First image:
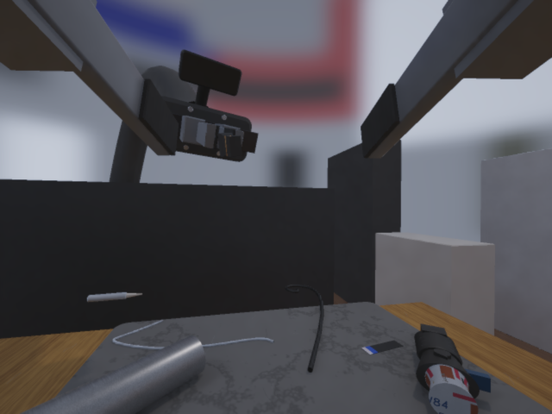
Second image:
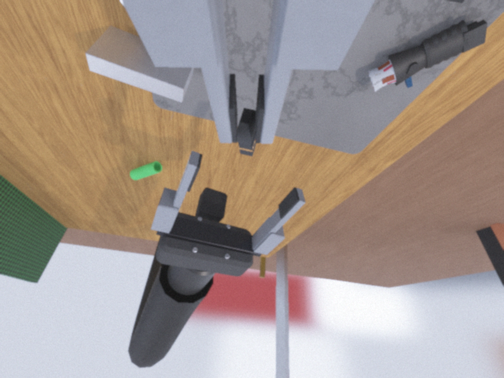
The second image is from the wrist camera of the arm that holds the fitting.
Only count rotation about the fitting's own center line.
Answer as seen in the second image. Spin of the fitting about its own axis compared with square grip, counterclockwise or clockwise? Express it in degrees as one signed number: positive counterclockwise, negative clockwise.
-14
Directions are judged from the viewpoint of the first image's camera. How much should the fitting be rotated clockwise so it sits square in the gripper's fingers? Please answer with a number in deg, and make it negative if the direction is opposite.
14
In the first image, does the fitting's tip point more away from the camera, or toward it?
Toward
